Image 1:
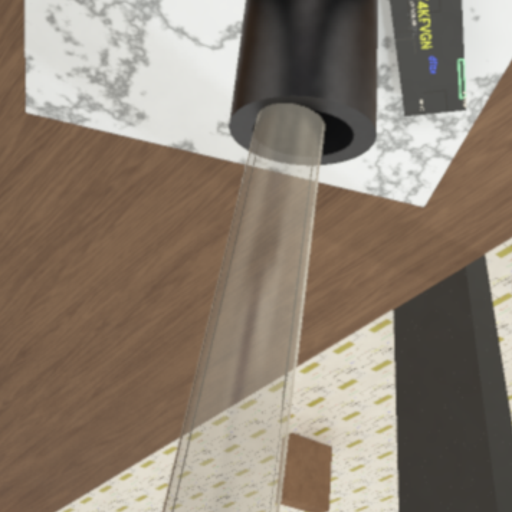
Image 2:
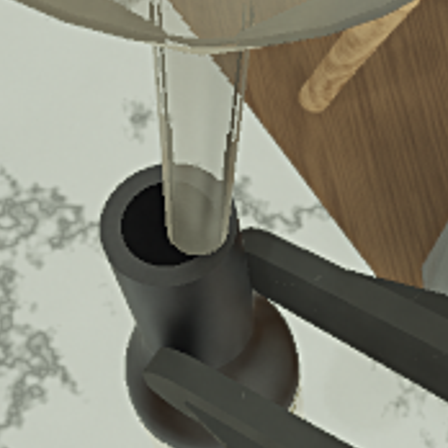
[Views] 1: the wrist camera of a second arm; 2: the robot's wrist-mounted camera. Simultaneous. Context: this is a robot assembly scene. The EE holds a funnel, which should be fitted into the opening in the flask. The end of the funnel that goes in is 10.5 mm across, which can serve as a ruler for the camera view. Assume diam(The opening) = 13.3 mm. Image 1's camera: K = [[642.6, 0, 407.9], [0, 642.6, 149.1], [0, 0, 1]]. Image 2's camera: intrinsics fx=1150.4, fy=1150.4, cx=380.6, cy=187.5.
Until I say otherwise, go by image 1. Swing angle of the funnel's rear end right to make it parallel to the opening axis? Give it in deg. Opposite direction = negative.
+4
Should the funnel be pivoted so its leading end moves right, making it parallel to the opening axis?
No
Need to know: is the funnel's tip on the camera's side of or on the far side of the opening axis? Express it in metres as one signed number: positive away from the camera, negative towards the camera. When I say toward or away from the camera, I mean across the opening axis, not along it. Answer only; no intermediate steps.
-0.0039
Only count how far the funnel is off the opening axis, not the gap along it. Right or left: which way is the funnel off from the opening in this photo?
It's off to the left.
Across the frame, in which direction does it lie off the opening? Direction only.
left
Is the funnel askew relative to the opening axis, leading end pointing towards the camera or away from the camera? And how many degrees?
Away, 5 deg
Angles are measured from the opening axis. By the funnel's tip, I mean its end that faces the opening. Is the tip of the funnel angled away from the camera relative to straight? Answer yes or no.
yes
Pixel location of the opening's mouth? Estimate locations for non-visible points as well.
(303, 134)
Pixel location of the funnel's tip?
(291, 123)
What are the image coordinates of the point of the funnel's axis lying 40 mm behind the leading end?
(227, 478)
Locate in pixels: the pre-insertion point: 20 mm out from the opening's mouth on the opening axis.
(293, 283)
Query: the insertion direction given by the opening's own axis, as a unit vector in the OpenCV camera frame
[-0.01, -0.89, 0.45]
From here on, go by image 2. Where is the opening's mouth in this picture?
(168, 223)
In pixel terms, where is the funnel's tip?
(197, 227)
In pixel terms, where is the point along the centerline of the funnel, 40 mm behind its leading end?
(200, 66)
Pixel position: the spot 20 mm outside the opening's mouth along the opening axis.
(147, 152)
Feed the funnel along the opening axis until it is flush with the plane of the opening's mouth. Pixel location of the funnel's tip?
(198, 229)
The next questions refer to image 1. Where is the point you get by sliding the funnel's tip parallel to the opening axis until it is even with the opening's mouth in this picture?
(291, 118)
